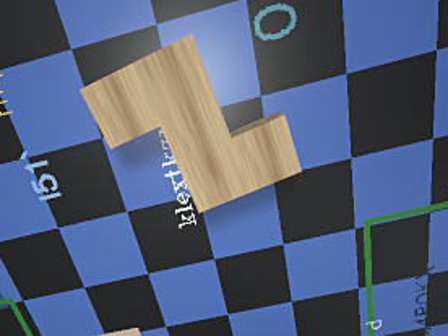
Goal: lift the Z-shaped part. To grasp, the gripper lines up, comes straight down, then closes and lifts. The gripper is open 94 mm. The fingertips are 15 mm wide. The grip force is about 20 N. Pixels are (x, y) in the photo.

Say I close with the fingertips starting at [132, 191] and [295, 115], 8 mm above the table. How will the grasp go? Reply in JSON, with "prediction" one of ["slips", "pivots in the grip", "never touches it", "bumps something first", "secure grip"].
{"prediction": "secure grip"}
